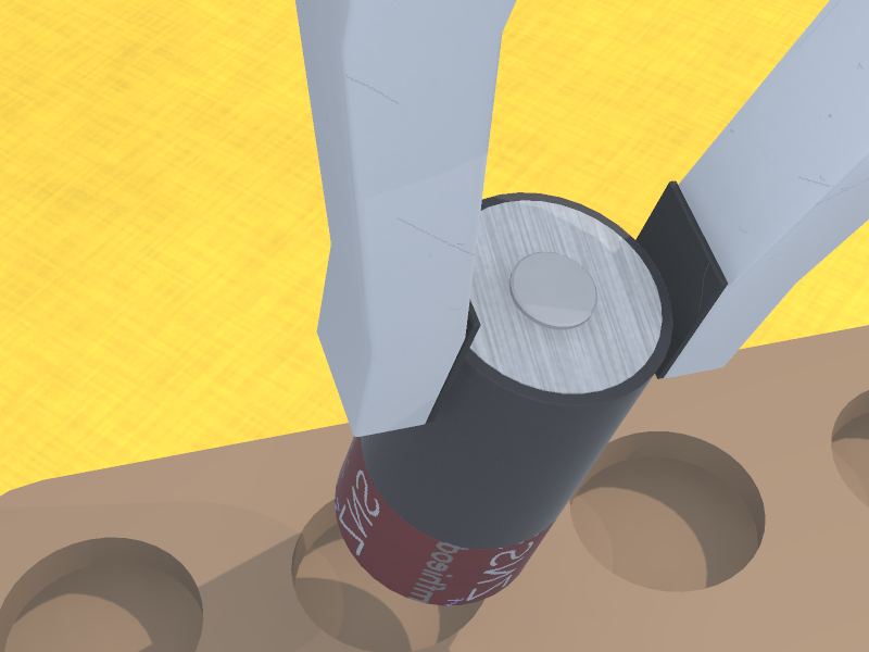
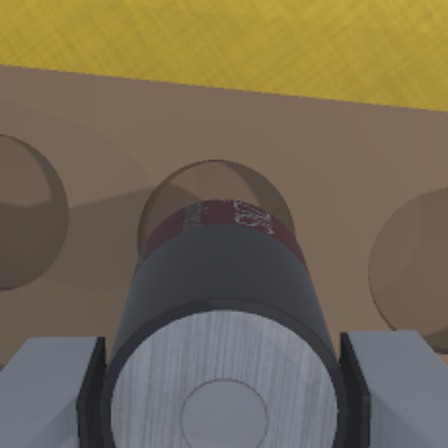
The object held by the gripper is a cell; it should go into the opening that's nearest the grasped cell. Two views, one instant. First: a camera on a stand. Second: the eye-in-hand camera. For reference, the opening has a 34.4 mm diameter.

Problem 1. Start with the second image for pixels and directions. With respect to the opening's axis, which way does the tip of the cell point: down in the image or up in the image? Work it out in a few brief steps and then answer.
Tip at (221, 284)
50 mm back along its center line: (223, 386)
If it were straight, that would be at (160, 317)
The difference has a component of 69.3 px down in the image
At about 7.02 px/mm, that's 69.3 / 7.02 = 9.9 mm
Its rear end leans asin(9.9 / 50) = 11° that way, so its tip points up in the image
Final answer: up
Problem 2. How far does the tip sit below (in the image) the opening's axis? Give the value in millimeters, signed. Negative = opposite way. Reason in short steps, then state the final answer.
Tip at (221, 284), opening at (215, 241)
Gap along the axis ≈ 22.9 mm
Pushed straight in, it lands at (240, 274)
Its miss has a component of 32.6 px down in the image
Scale that way ≈ 4.7 px/mm
Offset = 32.6 / 4.7 = 6.9 mm
Final answer: +6.9
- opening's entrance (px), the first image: (391, 564)
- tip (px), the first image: (436, 509)
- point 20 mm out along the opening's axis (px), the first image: (390, 496)
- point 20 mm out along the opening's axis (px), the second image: (197, 246)
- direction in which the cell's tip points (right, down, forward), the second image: [-0.02, -0.33, 0.94]
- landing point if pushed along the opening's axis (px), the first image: (435, 587)
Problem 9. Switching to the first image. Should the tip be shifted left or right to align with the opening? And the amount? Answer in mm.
left, 7.4 mm
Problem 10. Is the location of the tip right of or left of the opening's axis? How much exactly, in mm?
right, 7.4 mm
